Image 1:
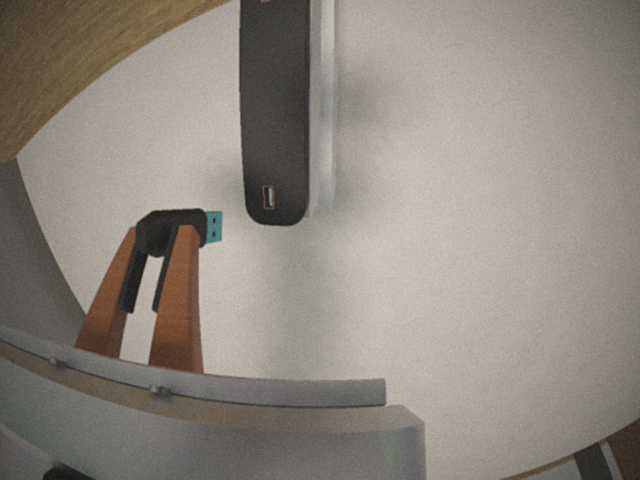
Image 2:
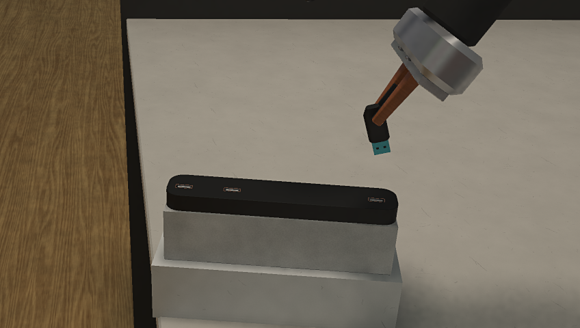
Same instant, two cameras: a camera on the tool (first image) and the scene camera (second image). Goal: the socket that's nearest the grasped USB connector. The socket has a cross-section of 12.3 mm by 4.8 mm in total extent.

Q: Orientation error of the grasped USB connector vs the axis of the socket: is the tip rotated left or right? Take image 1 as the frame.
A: Right
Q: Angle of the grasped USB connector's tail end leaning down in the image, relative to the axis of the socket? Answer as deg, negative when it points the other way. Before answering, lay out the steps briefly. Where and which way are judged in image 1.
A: Tip at [218, 225]
30 mm back along its center line: [164, 232]
If it were straight, that would be at [181, 262]
The difference has a component of 26.1 px up in the image
At about 2.84 px/mm, that's 26.1 / 2.84 = 9.2 mm
Its tail end leans asin(9.2 / 30) = 18° that way, so its tip points down in the image
Answer: -18
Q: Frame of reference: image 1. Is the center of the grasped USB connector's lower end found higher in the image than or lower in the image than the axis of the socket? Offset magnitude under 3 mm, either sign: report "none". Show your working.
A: Tip at [218, 225], socket at [268, 197]
Gap along the axis ≈ 44.7 mm
Pushed straight in, it lands at [252, 193]
Its miss has a component of 3.7 px up in the image
Scale that way ≈ 1.78 px/mm
Offset = 3.7 / 1.78 = 2.1 mm
Answer: none
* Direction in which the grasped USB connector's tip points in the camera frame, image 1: [0.29, -0.12, 0.95]
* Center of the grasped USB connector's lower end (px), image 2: [382, 152]
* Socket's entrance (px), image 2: [376, 199]
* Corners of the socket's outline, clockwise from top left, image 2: [368, 197], [384, 198], [384, 202], [368, 200]
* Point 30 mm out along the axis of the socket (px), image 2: [381, 164]
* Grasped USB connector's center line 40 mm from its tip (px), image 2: [372, 106]
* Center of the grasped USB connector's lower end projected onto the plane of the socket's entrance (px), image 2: [374, 205]
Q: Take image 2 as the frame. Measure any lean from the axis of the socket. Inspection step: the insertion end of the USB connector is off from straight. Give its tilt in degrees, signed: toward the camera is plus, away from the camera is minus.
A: -14°
